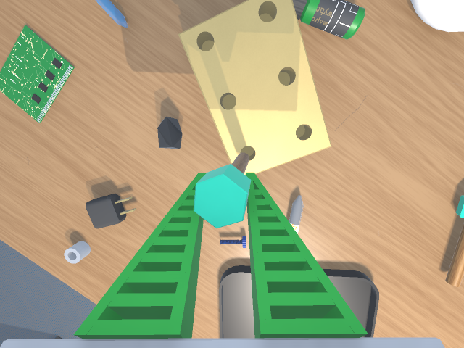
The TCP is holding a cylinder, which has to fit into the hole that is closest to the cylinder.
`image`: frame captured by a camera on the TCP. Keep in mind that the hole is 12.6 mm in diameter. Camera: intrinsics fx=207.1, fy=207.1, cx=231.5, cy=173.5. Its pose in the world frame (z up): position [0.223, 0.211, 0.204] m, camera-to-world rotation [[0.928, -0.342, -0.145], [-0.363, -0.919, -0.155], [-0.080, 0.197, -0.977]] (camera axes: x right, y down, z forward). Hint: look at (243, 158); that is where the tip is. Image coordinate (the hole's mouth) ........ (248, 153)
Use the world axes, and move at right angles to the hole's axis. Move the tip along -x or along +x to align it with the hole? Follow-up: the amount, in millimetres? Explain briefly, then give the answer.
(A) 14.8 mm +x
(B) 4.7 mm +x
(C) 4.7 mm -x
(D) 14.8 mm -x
Move right ≈ 3.9 mm, along [0.93, -0.37, -0.03]
Move down in the image ≈ -2.8 mm, along [-0.37, -0.93, -0.09]
x: 3.9 × 0.93 + -2.8 × -0.37 = 4.7 mm
=> B

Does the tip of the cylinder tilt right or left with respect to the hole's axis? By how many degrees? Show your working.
Tip at (243, 158)
50 mm back along its center line: (233, 176)
If it were straight, that would be at (243, 177)
The difference has a component of 10.3 px left
At about 1.79 px/mm, that's 10.3 / 1.79 = 5.8 mm
Its back end leans asin(5.8 / 50) = 7° that way, so its tip points right
=> right, 7°

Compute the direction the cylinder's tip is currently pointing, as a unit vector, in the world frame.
[0.11, 0.04, -0.99]

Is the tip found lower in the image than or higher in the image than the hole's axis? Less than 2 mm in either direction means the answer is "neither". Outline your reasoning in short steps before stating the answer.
Tip at (243, 158), hole at (248, 153)
Gap along the axis ≈ 7.9 mm
Pushed straight in, it lands at (243, 156)
Its miss has a component of 3.3 px down in the image
Scale that way ≈ 1.2 px/mm
Offset = 3.3 / 1.2 = 2.8 mm
=> lower

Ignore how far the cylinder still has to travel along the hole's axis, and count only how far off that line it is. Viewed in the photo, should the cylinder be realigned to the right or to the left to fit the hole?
Right

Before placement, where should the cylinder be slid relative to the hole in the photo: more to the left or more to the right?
It should be slid more to the right.

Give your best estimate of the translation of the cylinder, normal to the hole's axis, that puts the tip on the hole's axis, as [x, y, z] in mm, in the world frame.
[4.7, 1.1, 0.1]

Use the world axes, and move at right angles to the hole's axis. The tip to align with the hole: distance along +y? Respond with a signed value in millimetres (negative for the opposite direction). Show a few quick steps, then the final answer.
Move right ≈ 3.9 mm, along [0.93, -0.37, -0.03]
Move down in the image ≈ -2.8 mm, along [-0.37, -0.93, -0.09]
y: 3.9 × -0.37 + -2.8 × -0.93 = 1.2 mm
=> +1.2

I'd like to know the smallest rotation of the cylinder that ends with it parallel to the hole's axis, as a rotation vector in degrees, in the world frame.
[3, 6, 1]
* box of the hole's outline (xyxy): [240, 145, 255, 160]
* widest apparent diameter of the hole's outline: 15 px
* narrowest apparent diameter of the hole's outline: 15 px
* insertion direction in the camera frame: [0.05, -0.28, 0.96]
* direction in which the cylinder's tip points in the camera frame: [0.16, -0.27, 0.95]
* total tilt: 7°
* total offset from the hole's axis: 4.8 mm
